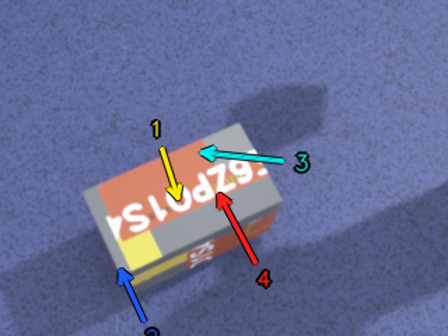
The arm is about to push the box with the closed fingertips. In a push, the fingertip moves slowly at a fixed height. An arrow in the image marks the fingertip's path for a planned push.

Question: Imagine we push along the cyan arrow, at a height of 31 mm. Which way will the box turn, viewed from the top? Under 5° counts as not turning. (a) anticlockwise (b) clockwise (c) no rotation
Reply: a
